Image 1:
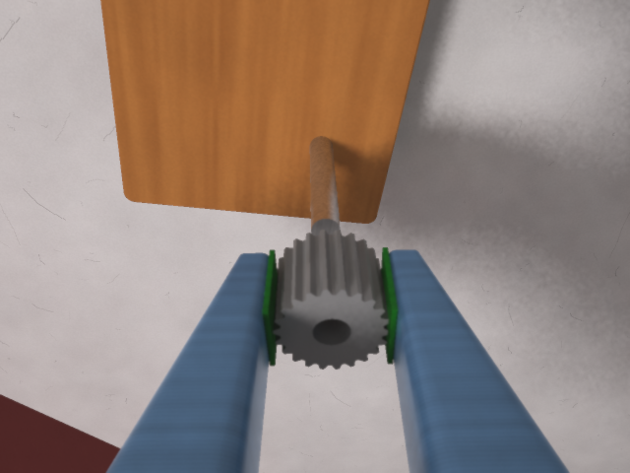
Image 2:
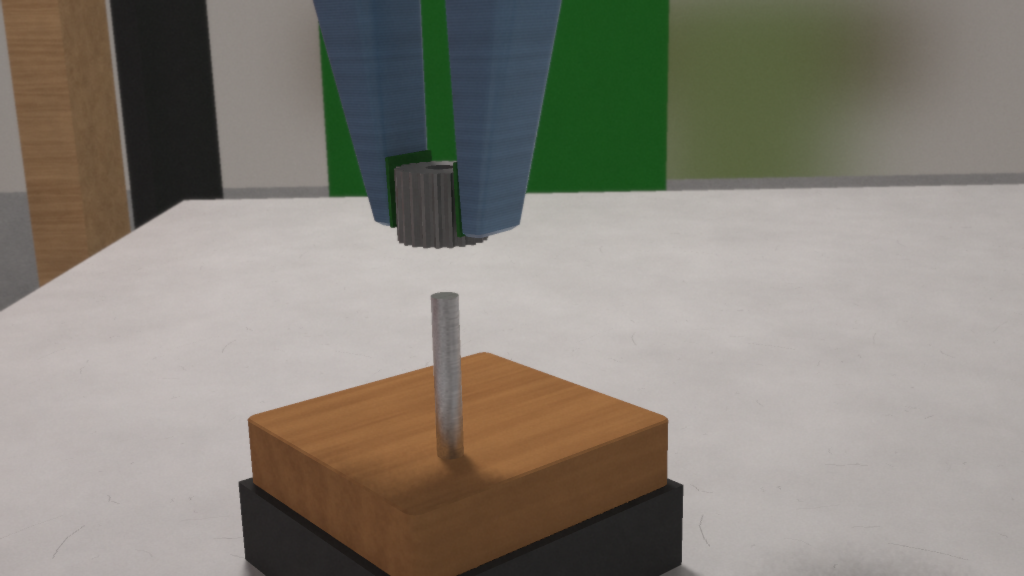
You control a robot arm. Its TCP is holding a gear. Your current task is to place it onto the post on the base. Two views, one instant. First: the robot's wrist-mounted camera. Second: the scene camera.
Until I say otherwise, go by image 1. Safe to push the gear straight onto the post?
Yes. It's lined up and straight, so push it straight on.
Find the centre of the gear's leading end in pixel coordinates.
[328, 270]
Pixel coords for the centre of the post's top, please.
[325, 230]
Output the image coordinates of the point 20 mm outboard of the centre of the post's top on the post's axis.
[329, 292]
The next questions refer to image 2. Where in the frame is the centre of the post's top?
[444, 295]
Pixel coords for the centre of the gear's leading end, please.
[443, 239]
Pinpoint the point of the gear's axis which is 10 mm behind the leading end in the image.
[441, 196]
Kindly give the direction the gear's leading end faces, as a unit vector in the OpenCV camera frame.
[0.02, 0.97, 0.25]
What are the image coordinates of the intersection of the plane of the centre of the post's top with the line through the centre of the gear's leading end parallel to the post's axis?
[445, 295]
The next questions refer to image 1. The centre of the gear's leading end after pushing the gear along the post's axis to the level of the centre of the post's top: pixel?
[326, 230]
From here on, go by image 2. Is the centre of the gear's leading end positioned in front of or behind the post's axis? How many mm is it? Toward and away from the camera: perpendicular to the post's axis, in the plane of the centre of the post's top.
0 mm
